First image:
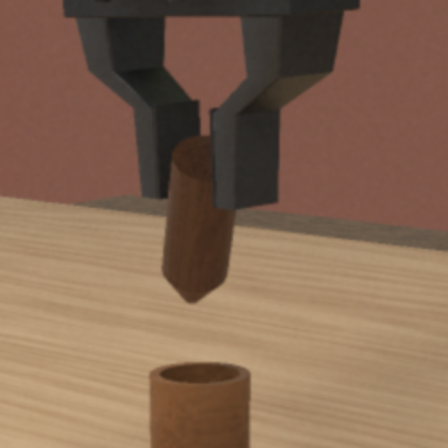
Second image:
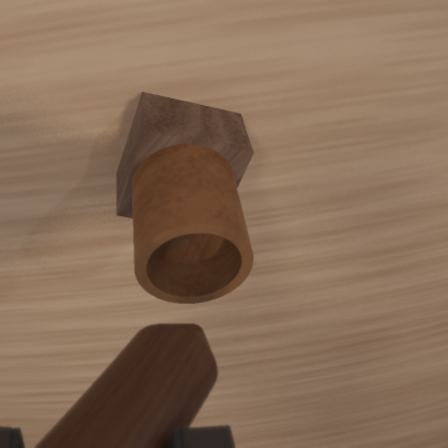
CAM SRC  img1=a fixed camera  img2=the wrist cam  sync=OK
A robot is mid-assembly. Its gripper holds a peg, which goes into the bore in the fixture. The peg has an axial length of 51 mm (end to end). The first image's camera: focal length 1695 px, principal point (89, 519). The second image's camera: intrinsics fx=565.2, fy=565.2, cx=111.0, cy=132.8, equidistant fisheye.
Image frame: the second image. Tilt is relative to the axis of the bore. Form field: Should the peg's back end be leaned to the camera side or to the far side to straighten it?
The back end should be leaned 21.9° to the far side.

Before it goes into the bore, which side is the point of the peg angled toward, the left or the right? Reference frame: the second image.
It's angled toward the right.

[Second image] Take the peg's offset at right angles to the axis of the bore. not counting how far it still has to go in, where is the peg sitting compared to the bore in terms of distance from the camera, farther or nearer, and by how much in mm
nearer, 5.3 mm

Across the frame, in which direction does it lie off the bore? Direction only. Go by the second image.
left

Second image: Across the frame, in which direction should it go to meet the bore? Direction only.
right

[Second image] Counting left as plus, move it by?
-1.7 mm
